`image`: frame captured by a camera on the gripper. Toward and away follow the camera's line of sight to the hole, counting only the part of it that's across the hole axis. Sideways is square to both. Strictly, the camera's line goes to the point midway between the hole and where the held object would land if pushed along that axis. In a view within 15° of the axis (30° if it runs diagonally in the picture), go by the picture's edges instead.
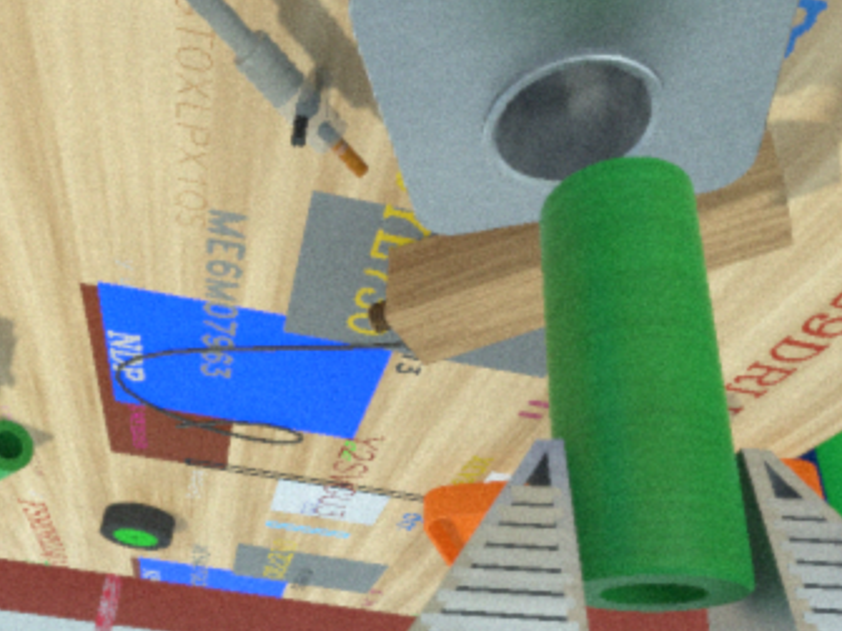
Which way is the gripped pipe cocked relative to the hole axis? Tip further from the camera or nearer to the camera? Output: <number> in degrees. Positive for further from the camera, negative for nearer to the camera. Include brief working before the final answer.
If it were straight, the gripped pipe would be seen about 52° from end-on
It's seen about 50° from end-on
Its back end leans 52 - 50 = 2° nearer to the camera, so its tip points further from the camera
Final answer: 2

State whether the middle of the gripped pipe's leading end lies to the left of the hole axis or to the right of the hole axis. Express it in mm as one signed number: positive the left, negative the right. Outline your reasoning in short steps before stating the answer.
Tip at (614, 210), hole at (571, 131)
Gap along the axis ≈ 20.2 mm
Pushed straight in, it lands at (604, 122)
Its miss has a component of 33.9 px to the right
Scale that way ≈ 5.78 px/mm
Offset = 33.9 / 5.78 = 5.9 mm
Final answer: -5.9

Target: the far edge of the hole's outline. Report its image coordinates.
(577, 180)

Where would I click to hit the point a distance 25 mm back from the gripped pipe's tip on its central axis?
(626, 330)

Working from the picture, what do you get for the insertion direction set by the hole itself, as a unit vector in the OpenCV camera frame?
[0.06, -0.93, 0.36]

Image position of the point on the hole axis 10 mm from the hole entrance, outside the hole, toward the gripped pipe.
(575, 173)

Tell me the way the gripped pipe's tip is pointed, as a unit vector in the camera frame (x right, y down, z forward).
[0.07, -0.92, 0.38]

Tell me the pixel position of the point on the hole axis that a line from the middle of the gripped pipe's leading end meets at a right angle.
(579, 218)
